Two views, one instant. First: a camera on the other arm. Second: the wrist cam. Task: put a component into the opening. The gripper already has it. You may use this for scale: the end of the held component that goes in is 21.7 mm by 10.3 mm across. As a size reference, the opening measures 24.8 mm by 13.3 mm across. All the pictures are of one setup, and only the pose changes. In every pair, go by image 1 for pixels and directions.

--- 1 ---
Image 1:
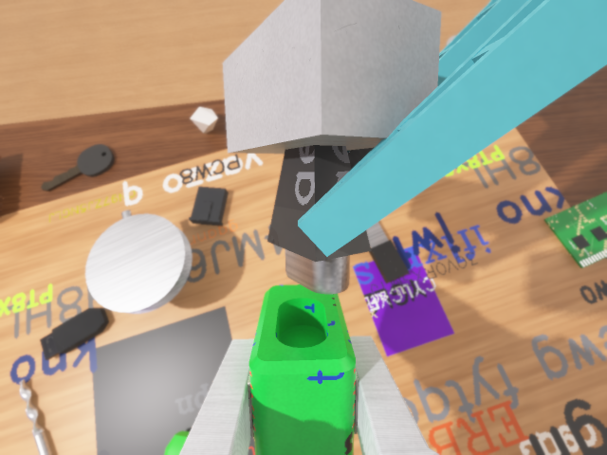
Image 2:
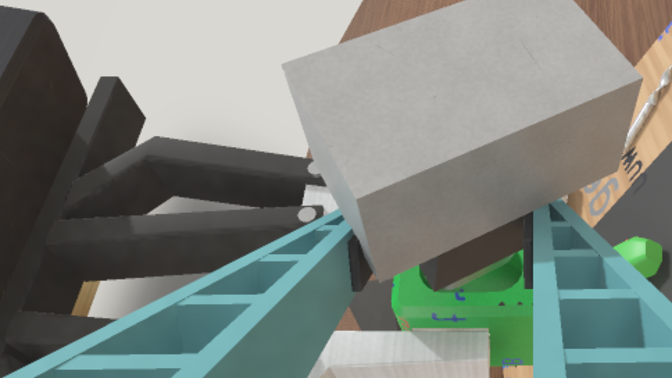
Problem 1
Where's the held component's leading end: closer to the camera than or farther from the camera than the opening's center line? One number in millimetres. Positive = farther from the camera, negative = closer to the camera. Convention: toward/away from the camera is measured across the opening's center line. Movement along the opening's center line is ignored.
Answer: +1.0

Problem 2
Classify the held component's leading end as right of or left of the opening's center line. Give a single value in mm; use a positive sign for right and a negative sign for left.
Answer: +3.9

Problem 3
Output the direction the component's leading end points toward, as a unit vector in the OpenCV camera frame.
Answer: [0.02, 0.98, 0.17]

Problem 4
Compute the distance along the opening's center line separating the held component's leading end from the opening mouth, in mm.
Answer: 10.7

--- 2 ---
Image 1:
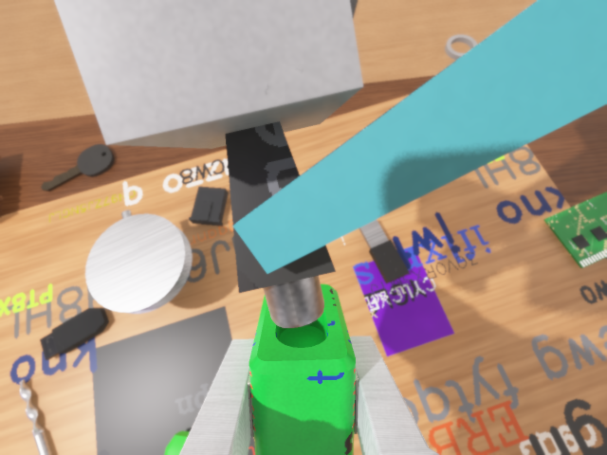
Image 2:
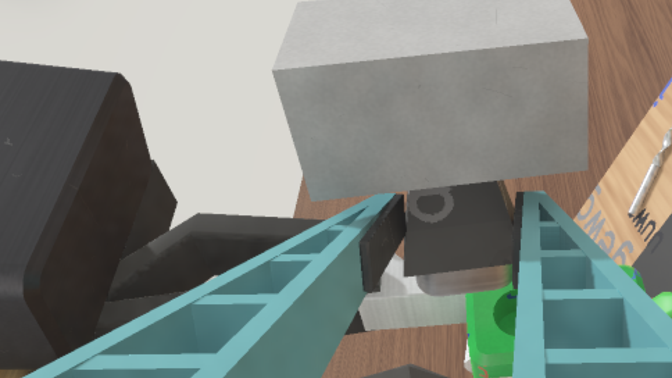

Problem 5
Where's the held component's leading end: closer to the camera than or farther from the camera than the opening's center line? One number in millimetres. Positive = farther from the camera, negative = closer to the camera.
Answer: -16.9

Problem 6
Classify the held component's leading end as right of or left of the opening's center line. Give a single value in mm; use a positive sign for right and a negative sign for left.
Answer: -0.8

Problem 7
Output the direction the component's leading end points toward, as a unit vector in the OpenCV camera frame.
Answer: [0.21, 0.95, 0.24]

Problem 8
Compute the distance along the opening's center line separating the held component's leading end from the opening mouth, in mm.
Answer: 14.5
